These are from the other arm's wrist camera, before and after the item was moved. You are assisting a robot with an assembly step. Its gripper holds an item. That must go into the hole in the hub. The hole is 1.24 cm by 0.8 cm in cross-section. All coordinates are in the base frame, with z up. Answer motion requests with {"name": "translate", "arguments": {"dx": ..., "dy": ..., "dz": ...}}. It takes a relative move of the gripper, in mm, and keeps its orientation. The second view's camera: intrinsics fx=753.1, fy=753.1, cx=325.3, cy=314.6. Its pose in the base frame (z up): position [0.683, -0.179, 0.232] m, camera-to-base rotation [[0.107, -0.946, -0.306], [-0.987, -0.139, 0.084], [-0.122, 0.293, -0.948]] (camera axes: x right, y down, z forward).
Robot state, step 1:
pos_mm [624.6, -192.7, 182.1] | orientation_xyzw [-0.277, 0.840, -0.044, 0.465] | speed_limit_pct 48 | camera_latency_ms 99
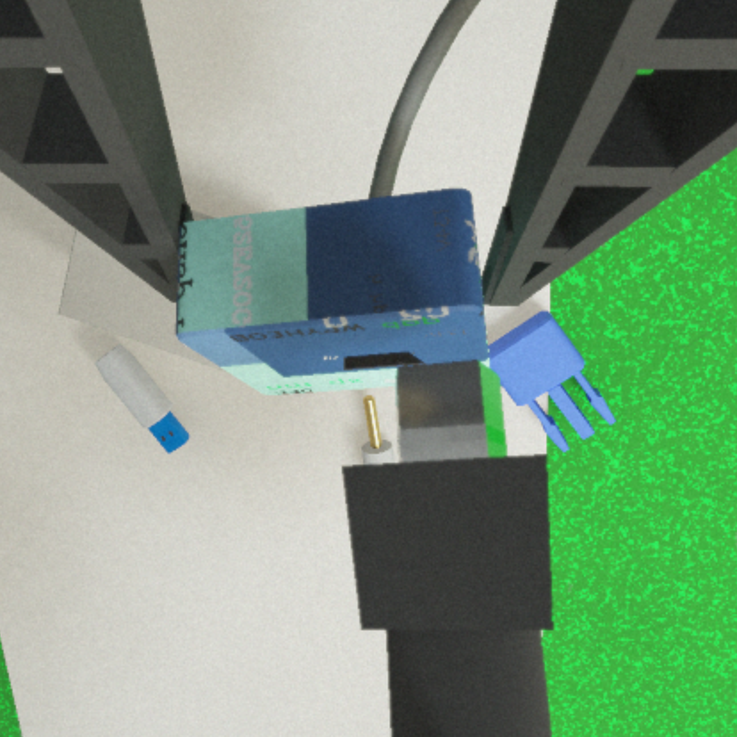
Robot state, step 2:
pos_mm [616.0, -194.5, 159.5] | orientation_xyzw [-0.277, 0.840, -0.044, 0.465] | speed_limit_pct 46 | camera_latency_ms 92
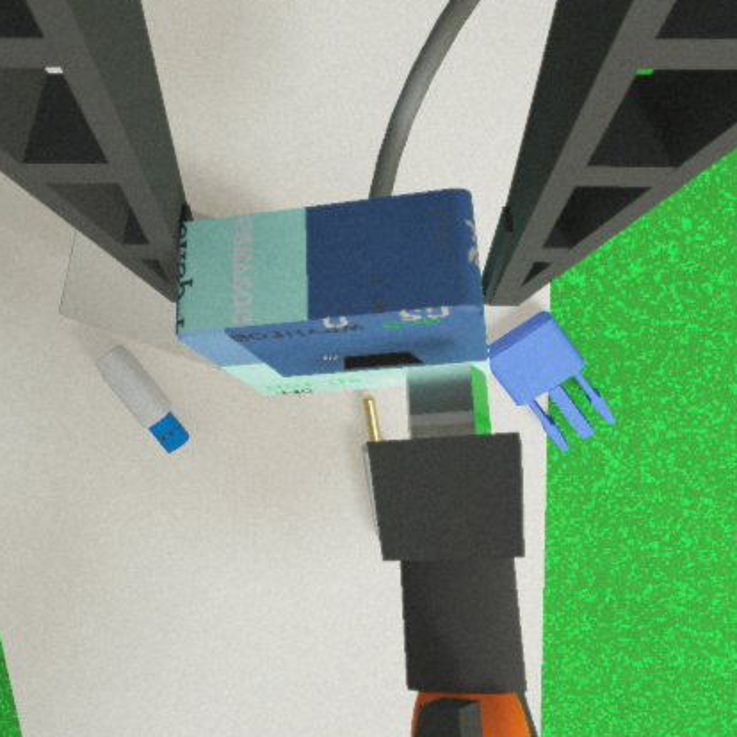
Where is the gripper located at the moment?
[616.0, -194.5, 159.5]
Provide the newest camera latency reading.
92 ms
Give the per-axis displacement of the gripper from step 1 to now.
[-8.6, -1.8, -22.6]
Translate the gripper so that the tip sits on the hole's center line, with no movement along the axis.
{"name": "translate", "arguments": {"dx": -7.1, "dy": 7.5, "dz": -7.6}}
